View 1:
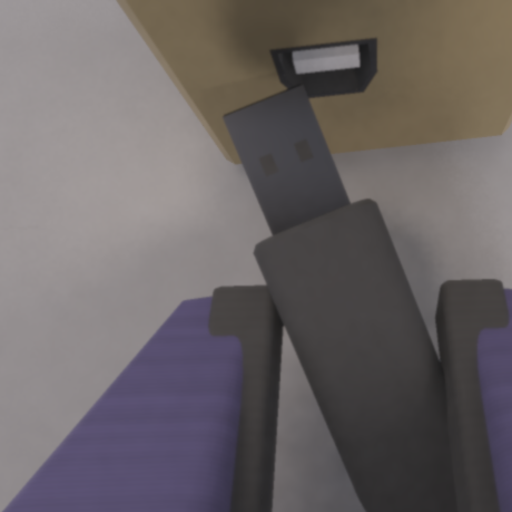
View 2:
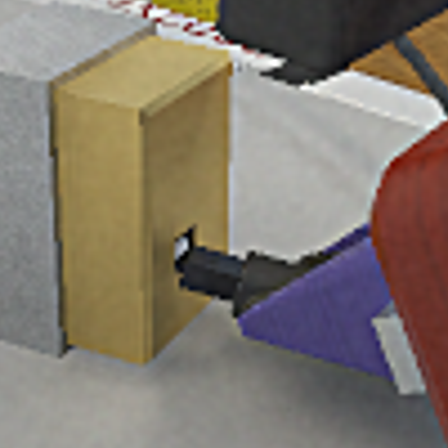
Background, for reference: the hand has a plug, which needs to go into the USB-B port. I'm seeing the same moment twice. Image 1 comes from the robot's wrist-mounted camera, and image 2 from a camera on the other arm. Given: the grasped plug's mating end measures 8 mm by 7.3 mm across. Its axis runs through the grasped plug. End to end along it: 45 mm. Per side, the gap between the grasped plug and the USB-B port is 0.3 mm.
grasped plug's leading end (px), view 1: (266, 110)
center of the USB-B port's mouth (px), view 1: (327, 71)
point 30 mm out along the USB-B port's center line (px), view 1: (358, 374)
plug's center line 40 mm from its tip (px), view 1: (416, 473)
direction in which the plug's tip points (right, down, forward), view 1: [-0.38, -0.92, -0.11]
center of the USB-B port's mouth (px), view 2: (184, 251)
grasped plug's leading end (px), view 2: (184, 266)
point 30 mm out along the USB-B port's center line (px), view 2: (312, 284)
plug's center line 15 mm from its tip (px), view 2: (252, 286)
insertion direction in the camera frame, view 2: [-0.92, -0.25, 0.31]
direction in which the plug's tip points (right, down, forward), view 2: [-0.96, -0.28, -0.04]
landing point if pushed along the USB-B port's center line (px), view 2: (170, 263)
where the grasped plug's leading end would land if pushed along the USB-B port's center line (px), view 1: (263, 78)

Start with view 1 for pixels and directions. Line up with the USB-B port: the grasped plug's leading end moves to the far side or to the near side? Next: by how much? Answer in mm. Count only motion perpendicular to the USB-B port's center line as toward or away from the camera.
near side, 0.5 mm

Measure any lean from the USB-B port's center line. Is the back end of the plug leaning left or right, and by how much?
Right, 17°

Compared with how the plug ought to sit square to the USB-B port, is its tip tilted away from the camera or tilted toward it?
Toward it

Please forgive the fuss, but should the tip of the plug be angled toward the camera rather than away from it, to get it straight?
No
